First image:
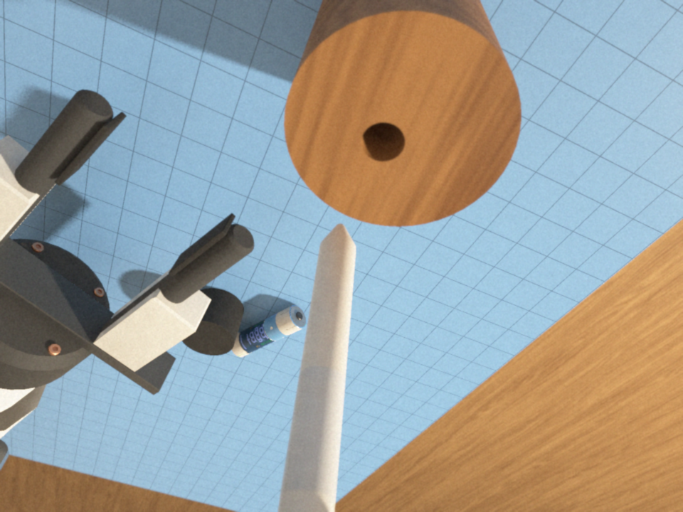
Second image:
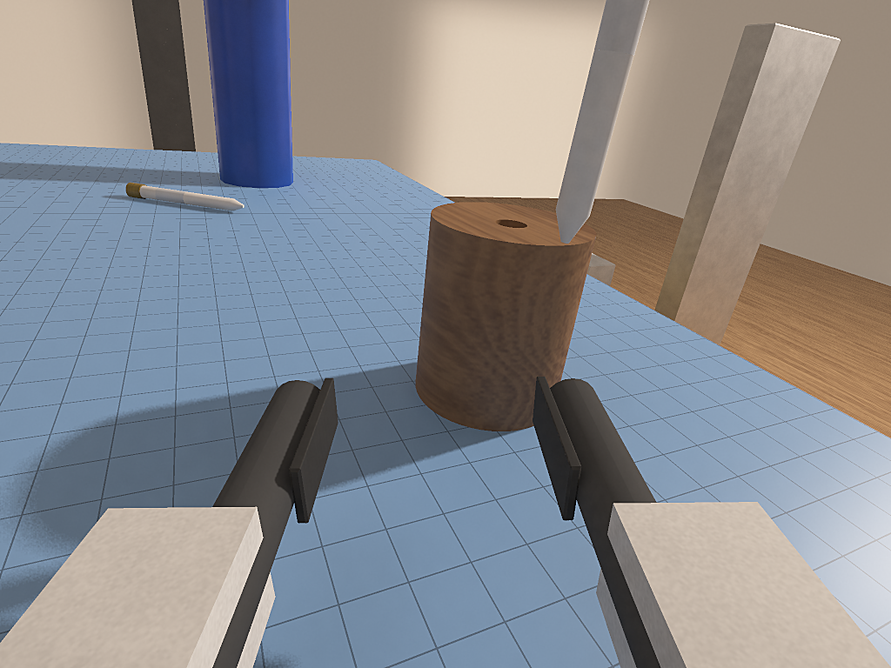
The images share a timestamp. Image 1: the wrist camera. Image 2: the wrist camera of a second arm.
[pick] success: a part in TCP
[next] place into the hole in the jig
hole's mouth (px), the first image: (383, 142)
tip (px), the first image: (340, 226)
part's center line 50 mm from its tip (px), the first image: (322, 371)
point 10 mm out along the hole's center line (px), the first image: (382, 162)
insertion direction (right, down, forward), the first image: [0.08, -0.67, 0.74]
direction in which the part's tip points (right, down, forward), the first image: [0.08, -0.70, 0.71]
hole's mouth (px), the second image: (511, 223)
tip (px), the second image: (564, 242)
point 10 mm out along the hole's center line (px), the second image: (515, 195)
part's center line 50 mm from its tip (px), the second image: (611, 60)
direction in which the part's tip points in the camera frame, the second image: [-0.13, 0.87, 0.47]
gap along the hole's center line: 2.1 mm
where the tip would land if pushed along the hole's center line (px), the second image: (563, 248)
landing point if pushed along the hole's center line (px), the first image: (340, 222)
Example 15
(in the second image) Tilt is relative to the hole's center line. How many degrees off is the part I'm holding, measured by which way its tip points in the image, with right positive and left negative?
-2°
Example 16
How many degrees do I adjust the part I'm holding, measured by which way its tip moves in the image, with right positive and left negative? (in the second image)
2°
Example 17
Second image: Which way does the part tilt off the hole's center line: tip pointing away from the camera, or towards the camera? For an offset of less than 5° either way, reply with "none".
none
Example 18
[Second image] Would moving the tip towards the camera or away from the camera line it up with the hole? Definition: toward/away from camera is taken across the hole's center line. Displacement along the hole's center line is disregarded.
away
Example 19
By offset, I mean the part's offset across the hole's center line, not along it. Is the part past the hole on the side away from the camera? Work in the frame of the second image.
No
